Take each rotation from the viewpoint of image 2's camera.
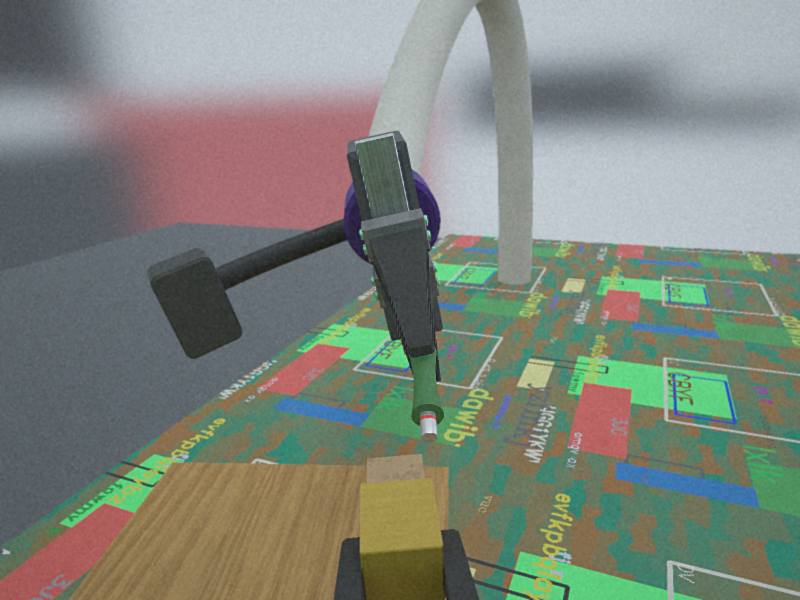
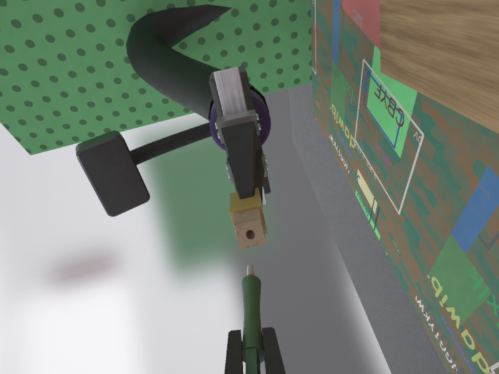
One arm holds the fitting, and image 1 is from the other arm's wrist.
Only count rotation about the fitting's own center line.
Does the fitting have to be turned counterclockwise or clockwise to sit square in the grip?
clockwise
